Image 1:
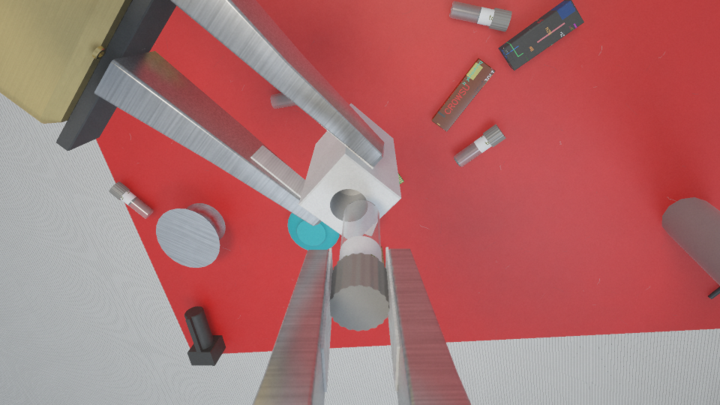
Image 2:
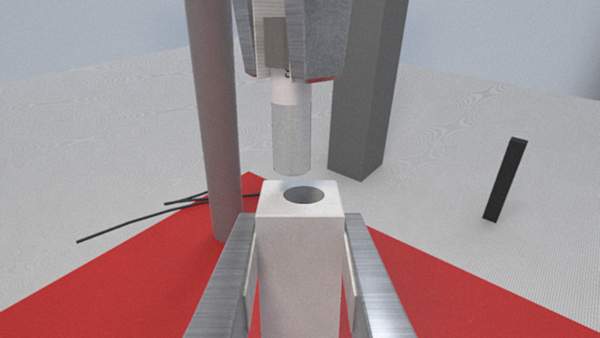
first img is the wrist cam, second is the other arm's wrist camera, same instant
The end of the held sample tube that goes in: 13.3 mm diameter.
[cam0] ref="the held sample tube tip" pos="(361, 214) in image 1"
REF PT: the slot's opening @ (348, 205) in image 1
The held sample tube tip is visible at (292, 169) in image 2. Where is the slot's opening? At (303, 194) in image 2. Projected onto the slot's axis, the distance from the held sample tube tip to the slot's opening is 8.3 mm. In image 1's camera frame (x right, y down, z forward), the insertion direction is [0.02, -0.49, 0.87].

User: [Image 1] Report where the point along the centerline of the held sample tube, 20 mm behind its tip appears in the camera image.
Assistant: (360, 245)
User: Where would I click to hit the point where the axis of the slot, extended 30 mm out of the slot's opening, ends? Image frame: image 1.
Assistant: (345, 251)
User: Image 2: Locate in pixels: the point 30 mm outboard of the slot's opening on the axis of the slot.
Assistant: (304, 111)
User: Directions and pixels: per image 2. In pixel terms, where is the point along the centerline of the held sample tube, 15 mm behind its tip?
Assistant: (291, 128)
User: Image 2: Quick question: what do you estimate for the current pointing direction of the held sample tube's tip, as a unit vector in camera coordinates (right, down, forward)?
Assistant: [0.00, 0.93, 0.37]
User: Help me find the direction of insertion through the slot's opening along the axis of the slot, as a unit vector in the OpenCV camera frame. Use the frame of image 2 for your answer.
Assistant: [0.00, 0.93, 0.37]
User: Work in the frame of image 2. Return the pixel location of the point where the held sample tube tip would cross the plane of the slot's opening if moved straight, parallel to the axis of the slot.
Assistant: (292, 190)
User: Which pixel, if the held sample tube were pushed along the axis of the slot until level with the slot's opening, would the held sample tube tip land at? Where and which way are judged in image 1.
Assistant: (361, 203)
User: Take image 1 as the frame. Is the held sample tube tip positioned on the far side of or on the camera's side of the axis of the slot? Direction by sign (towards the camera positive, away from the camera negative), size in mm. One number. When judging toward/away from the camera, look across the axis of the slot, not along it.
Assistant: 1.5
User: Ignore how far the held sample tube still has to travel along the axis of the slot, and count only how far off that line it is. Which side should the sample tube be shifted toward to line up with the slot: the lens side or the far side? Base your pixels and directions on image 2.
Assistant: the lens side
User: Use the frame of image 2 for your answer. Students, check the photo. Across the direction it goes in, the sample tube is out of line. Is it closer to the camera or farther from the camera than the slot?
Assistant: Farther
